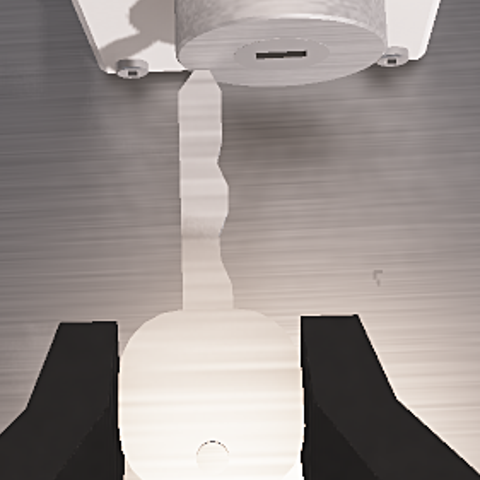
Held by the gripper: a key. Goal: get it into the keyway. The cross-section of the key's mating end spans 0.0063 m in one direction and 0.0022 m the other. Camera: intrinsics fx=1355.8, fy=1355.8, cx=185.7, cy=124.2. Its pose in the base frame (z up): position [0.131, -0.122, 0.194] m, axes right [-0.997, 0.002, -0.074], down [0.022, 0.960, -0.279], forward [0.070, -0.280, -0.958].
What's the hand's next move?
Roll the key 3° counterclockwise, as seen from its rear end. Move the key 10.4 mm right and 5.5 mm towards the camera. Then push it straight in.
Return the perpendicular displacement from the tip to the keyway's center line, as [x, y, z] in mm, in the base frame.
[-10.6, -0.2, 5.3]
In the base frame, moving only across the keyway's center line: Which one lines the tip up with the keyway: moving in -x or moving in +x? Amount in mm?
-x, 10.6 mm
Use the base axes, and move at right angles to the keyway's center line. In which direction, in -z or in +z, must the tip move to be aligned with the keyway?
+z
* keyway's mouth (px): (281,54)
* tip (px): (201,72)
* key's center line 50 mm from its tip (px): (212,461)
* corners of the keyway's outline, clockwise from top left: (255,52), (307,50), (306,56), (256,58)
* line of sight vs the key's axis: 71°
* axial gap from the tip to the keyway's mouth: 0.2 mm
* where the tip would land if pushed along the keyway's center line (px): (201,71)
